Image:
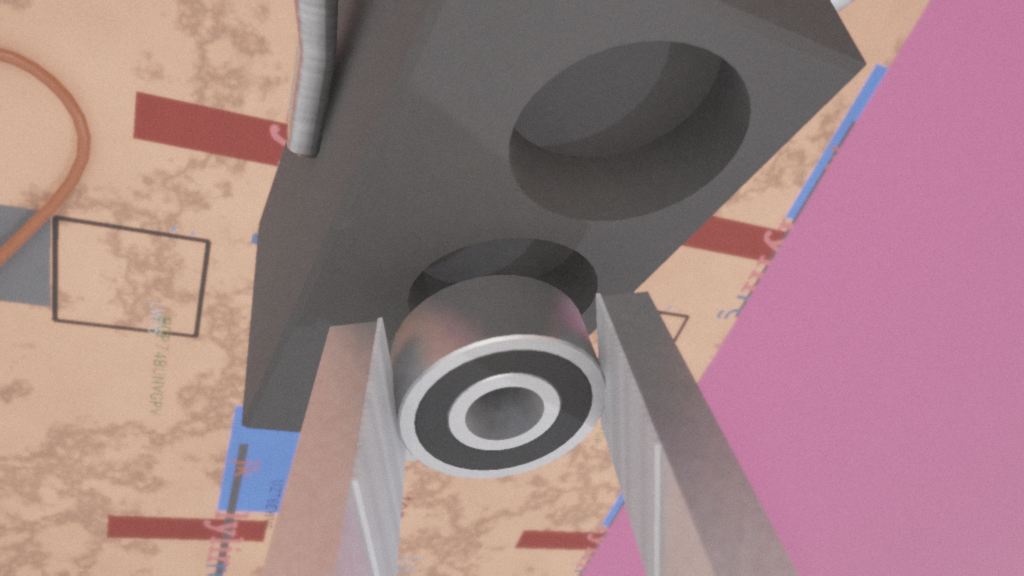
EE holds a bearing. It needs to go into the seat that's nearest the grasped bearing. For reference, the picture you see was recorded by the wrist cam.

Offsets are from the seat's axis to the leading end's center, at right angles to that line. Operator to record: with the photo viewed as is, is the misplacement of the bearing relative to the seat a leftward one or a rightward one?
Leftward

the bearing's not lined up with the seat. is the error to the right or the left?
to the left

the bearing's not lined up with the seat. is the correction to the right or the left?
to the right

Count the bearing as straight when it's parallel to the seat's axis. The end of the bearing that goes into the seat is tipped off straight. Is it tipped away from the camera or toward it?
away

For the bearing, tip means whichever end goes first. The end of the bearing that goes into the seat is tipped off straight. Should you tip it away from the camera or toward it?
toward

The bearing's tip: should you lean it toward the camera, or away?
toward

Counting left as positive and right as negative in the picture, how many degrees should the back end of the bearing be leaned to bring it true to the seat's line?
5°

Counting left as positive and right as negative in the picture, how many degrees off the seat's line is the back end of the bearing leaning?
-5°

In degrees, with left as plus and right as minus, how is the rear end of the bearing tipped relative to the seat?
-5°
